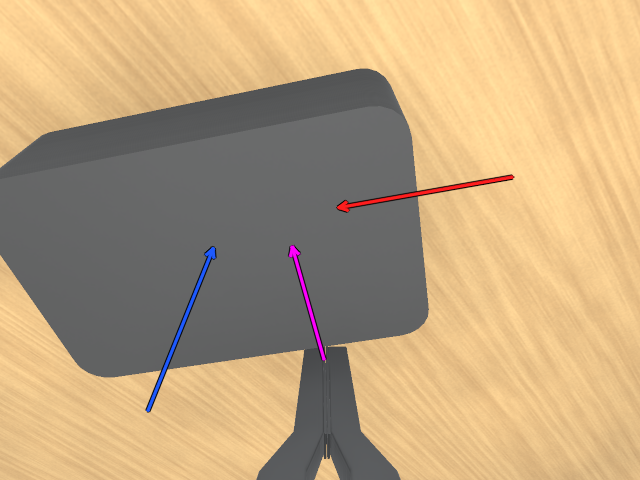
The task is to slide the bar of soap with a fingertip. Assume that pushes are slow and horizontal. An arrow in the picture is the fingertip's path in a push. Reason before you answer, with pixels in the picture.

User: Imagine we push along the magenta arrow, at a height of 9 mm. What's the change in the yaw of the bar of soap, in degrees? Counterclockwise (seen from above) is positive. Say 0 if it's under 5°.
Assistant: Center of mass: (226, 234)
Path: (323, 359) to (292, 247)
Looking along the push, its line passes 13 mm right of the center of mass.
Pushing on the right turns it counterclockwise.
Answer: 14
